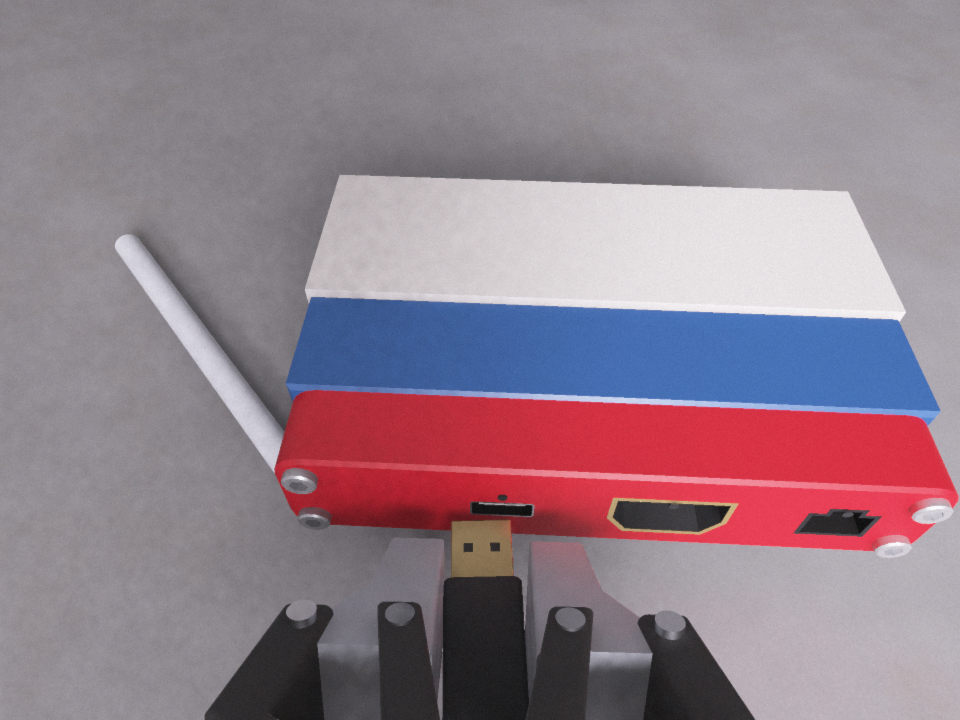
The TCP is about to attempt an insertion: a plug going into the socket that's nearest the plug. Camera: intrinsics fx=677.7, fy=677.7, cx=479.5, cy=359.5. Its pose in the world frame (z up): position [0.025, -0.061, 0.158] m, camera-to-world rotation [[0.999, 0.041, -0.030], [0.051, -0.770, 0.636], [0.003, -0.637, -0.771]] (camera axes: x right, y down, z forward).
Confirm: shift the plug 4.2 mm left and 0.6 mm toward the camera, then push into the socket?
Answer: No. That move goes the wrong way. Tilt the plug's rear end 4 deg left and 5 deg toward the camera, pivoting on its tip. Move the plug 4.2 mm right and 0.6 mm toward the camera. Then push it straight in.

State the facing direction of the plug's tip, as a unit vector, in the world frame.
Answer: [-0.07, 0.99, 0.08]

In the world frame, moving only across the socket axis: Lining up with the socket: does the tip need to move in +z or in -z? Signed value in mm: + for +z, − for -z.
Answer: 0.6

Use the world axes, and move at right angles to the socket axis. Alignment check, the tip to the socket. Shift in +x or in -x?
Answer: +x

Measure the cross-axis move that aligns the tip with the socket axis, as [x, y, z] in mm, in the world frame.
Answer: [4.2, 0.0, 0.6]
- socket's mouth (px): x=501, y=509
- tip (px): x=480, y=523
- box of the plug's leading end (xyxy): [451, 518, 510, 528]
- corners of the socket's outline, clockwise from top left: x=471, y=501, x=532, y=504, x=531, y=516, x=471, y=513
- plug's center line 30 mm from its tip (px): x=485, y=684
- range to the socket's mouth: 14.3 cm
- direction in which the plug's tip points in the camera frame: [-0.02, -0.82, 0.57]
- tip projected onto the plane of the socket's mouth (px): x=481, y=509
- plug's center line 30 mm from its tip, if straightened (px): x=472, y=681
